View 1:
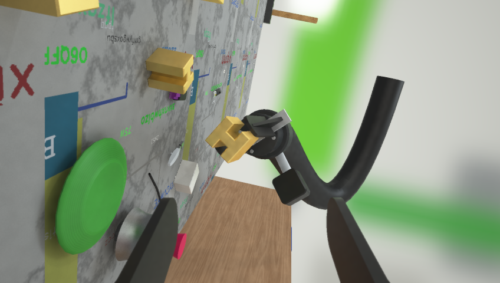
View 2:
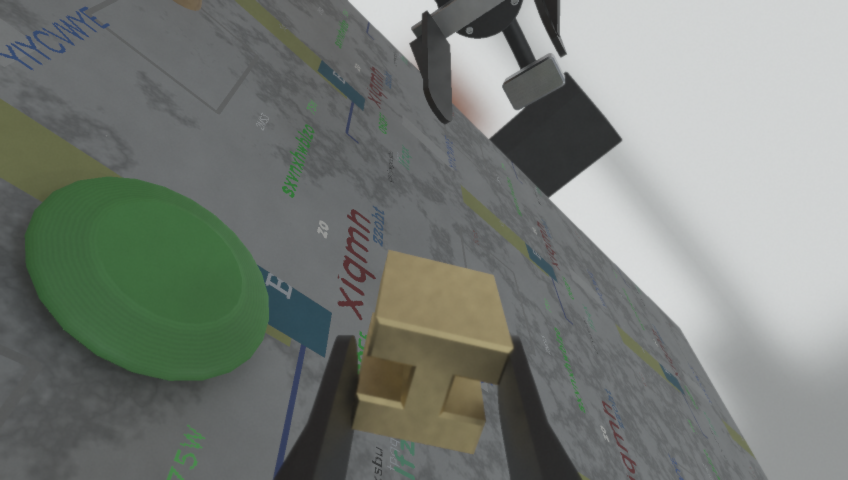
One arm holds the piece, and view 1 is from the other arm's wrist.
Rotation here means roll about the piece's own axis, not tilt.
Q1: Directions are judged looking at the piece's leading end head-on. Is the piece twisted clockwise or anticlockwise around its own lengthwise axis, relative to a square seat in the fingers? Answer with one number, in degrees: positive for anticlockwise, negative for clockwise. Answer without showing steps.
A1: 15
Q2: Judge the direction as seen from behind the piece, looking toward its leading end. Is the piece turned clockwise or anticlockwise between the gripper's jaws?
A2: Clockwise
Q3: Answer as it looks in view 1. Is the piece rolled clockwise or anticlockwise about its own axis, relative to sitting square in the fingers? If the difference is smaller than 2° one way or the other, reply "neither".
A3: Anticlockwise
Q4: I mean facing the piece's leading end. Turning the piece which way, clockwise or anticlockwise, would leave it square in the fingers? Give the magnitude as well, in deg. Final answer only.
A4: 15° clockwise
